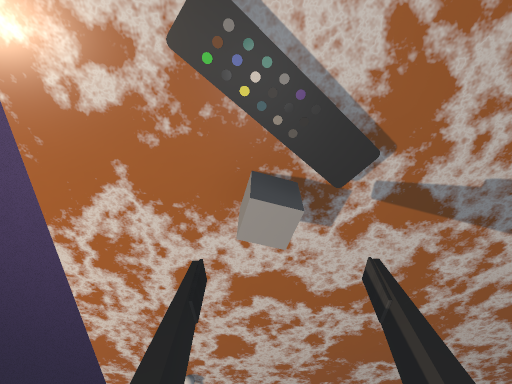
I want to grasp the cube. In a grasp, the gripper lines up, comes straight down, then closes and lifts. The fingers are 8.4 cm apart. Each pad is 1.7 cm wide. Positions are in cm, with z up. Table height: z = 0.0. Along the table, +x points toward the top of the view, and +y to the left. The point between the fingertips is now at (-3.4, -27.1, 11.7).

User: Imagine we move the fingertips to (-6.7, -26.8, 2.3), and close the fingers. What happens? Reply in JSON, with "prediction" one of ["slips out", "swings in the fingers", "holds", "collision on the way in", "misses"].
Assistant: {"prediction": "holds"}

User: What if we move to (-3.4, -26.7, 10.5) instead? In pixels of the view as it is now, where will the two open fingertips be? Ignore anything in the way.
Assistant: (201, 251) and (349, 250)

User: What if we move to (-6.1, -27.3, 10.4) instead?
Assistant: (216, 280) and (350, 279)
